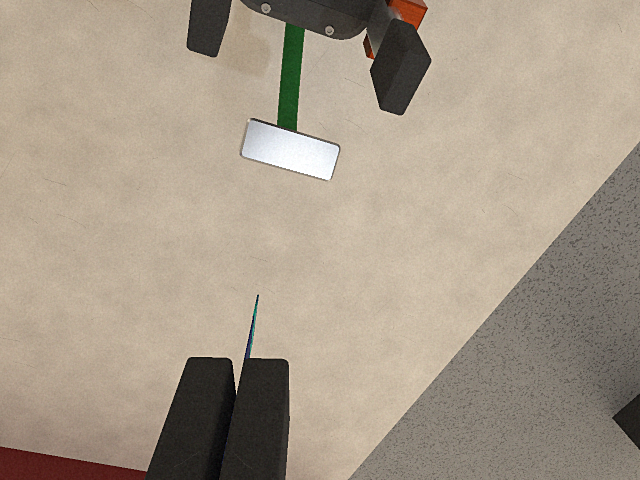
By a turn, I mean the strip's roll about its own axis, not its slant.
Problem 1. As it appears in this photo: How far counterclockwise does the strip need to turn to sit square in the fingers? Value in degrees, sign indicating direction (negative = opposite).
8
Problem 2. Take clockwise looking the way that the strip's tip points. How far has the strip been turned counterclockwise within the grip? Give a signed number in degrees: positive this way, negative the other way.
-8
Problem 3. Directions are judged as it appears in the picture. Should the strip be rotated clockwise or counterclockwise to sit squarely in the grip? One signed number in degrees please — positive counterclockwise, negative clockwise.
8
